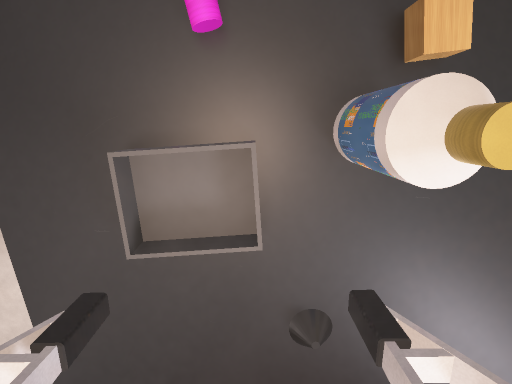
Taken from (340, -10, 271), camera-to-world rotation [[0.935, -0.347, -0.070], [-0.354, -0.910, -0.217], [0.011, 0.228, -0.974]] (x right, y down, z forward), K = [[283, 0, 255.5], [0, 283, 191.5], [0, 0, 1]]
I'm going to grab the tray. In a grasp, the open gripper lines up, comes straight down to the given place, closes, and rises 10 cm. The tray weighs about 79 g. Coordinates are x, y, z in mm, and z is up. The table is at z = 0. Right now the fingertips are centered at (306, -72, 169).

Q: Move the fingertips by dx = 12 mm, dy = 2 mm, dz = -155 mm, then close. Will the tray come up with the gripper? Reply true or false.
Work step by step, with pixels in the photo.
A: Open fingertips: (201, 196) and (305, 195)
Their height above the table: 14 mm
Way in: clear.
The fingers overlap it by 20 mm from their tips.
Width at the pads: 3 mm
Once gripped, the pads press on it head-on.
Weight: about 79 g
Center of mass: (193, 197), 60 mm horizontally from the middle of where it's gripped
The pads can hold that.
Answer: true

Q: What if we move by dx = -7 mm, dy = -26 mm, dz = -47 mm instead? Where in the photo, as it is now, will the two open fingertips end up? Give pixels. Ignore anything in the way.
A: (158, 294) and (323, 292)

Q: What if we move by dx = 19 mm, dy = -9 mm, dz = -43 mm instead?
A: (186, 258) and (359, 257)

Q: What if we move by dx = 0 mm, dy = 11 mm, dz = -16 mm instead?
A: (115, 262) and (329, 260)
